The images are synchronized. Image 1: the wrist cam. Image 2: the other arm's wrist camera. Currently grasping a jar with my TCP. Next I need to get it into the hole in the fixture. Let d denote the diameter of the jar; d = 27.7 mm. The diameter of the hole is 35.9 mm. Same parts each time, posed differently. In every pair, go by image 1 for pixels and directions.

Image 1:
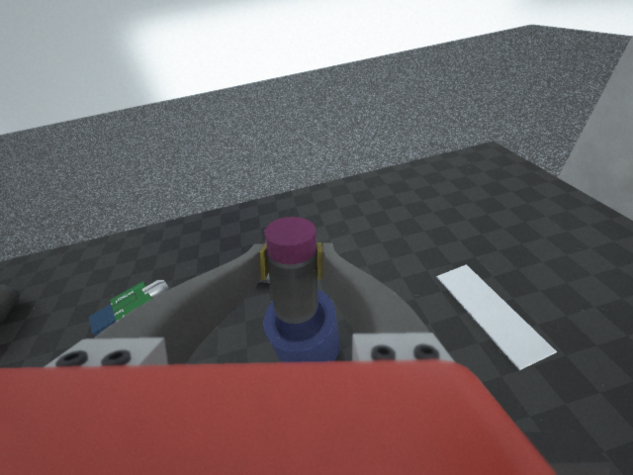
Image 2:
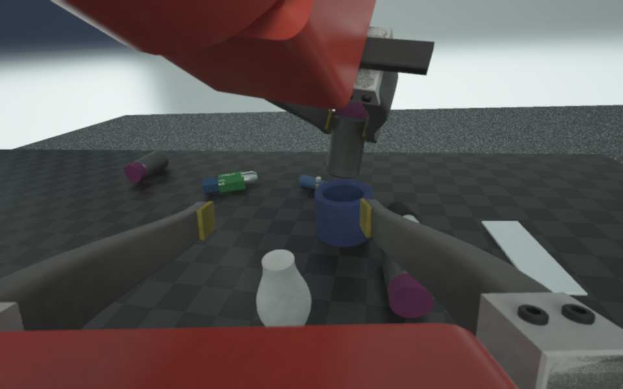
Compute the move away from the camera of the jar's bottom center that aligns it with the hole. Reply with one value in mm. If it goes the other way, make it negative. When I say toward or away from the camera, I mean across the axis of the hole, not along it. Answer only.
6.1
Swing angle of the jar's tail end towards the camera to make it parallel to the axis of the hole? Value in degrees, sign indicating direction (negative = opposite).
5
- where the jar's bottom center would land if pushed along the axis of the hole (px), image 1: [301, 323]

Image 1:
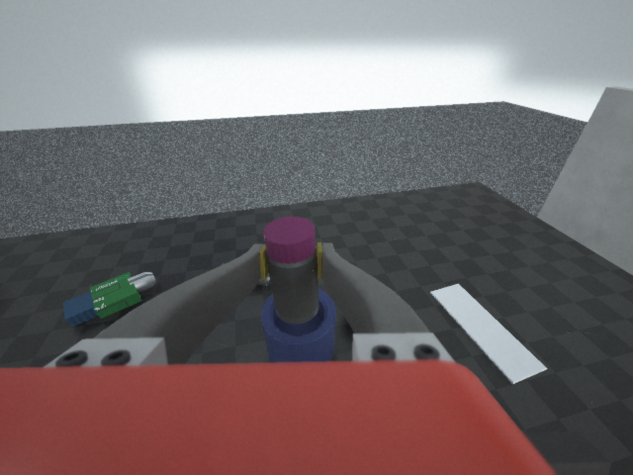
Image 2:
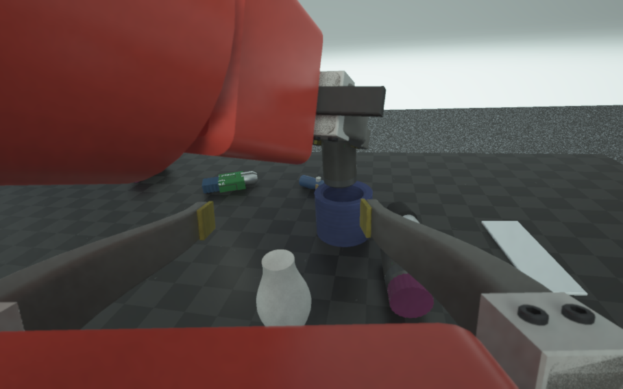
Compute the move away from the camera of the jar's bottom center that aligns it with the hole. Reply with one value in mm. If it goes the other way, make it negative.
8.0
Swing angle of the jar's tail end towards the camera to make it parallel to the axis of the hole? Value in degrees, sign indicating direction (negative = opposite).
1
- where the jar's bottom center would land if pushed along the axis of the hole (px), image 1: [298, 320]
